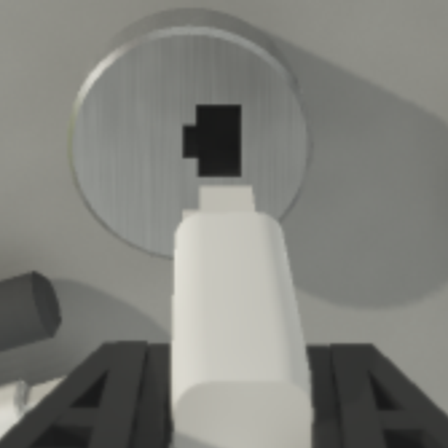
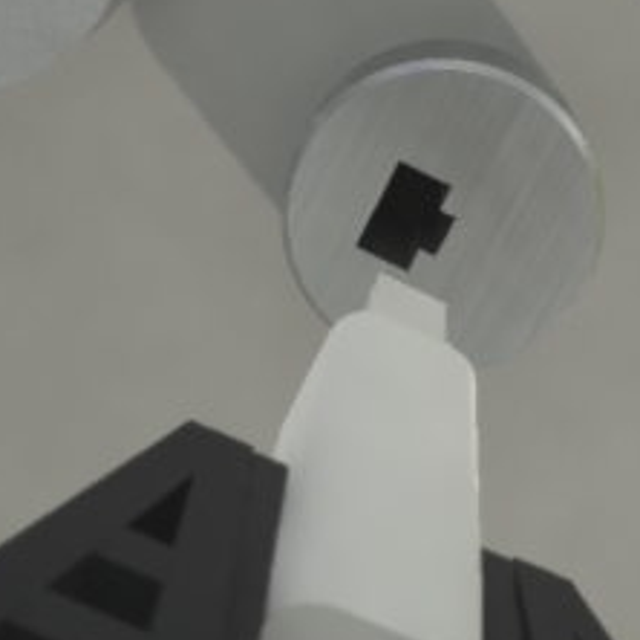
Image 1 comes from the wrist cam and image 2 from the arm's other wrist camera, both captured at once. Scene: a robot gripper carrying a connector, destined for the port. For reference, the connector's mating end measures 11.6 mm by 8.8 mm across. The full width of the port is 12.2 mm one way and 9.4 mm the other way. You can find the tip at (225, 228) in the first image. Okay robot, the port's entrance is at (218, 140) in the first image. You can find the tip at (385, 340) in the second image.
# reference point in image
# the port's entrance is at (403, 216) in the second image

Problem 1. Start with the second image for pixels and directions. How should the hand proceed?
It's lined up and straight, so push it straight in.
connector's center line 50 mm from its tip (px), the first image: (240, 424)
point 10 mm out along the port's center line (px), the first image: (220, 159)
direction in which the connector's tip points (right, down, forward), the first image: [-0.01, -0.44, 0.90]
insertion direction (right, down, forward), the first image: [-0.01, -0.44, 0.90]
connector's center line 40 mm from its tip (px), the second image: (352, 576)
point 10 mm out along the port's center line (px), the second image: (399, 241)
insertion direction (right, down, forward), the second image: [-0.01, -0.29, 0.96]
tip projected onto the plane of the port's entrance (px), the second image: (403, 218)
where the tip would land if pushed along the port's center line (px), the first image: (218, 140)
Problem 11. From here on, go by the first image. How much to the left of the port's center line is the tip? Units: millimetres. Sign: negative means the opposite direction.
0.1
